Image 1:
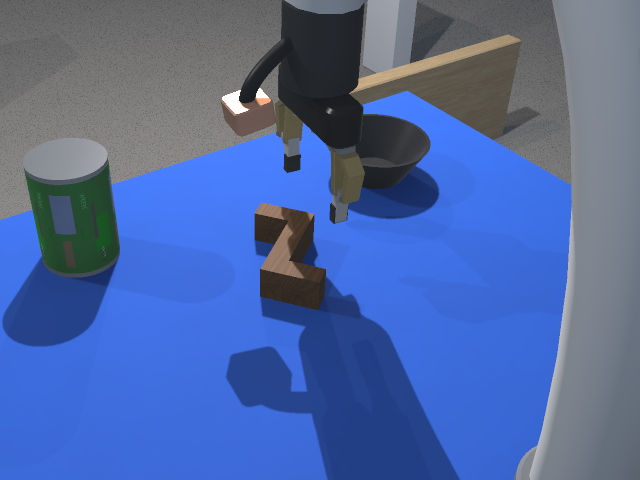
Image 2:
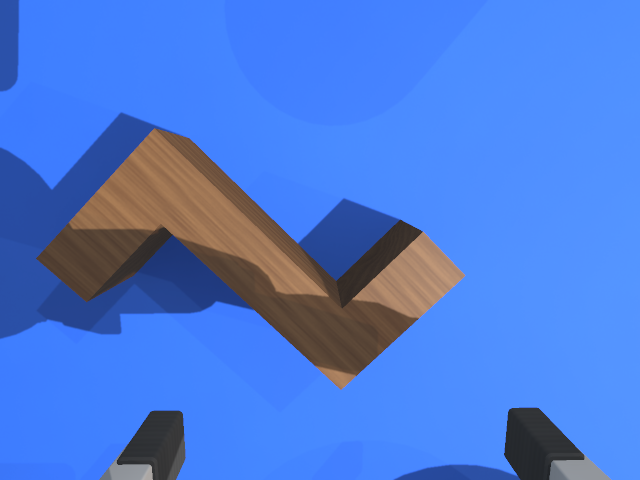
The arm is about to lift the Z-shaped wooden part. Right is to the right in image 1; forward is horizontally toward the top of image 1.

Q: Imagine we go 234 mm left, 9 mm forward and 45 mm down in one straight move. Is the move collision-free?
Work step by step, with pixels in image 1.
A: Path of the gripper's tip: (314, 193) to (84, 216)
Height above the table: 58 mm to 14 mm
After 192 mm, the body of the gripper hits the can at (106, 152).
Answer: No.
